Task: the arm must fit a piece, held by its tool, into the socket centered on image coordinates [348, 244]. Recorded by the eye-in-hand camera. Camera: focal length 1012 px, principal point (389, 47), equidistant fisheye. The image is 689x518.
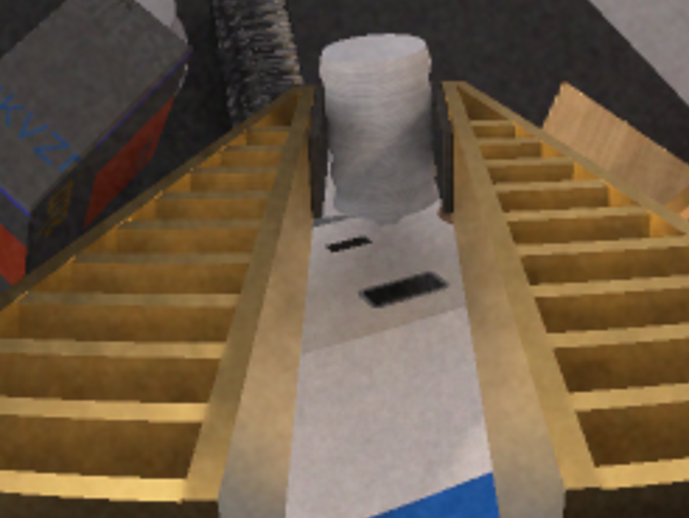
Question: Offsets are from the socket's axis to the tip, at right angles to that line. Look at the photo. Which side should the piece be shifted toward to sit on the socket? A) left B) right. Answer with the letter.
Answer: A
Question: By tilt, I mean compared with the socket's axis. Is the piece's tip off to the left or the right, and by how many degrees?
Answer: The right, 2.9°
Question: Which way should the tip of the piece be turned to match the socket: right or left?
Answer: Left
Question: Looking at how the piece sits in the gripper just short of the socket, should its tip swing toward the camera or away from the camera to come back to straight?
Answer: Its tip should swing 4.5° toward the camera.
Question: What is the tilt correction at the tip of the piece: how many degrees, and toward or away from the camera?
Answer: 4.5° toward the camera
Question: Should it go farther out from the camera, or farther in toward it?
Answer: Farther in toward the camera, 4.8 mm.
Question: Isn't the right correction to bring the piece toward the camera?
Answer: Yes
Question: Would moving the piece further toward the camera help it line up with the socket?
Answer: Yes
